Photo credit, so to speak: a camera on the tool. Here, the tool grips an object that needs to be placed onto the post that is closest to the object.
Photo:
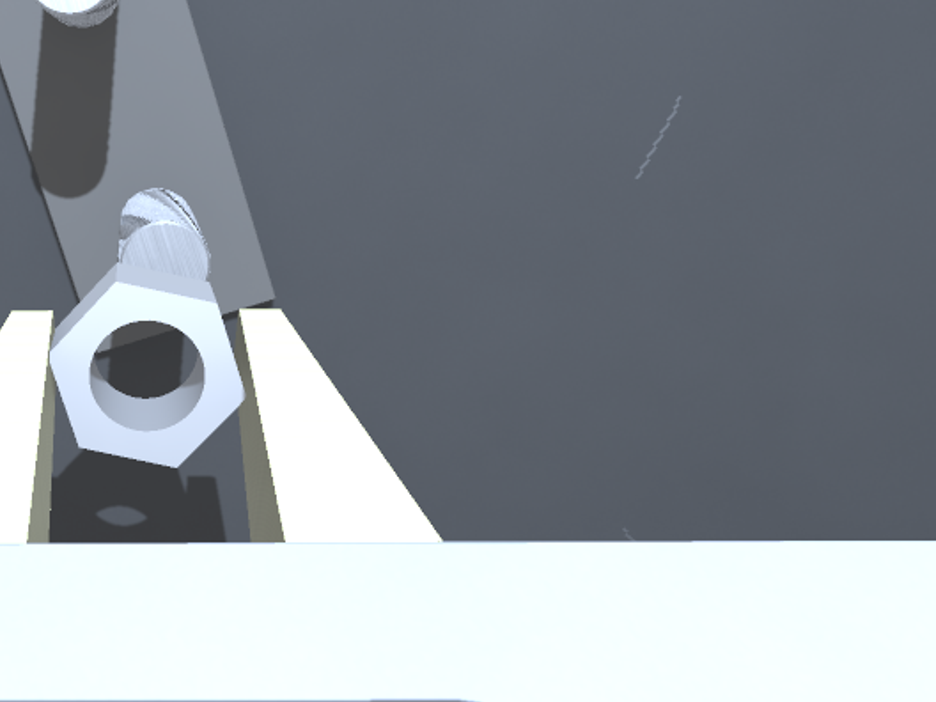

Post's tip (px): x=164, y=265
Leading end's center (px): x=145, y=348
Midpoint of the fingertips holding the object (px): x=145, y=333
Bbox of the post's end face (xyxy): [122, 223, 207, 307]
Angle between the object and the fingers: 30 degrees
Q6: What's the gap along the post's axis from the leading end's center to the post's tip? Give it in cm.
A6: Hard to tell from nearly end-on: about 0.70 to 2.30 cm. A side view would help.
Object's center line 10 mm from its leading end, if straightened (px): x=146, y=368
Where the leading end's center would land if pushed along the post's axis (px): x=144, y=329
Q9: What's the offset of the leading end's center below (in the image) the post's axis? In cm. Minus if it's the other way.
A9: 1.11
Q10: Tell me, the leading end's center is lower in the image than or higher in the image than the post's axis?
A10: Lower
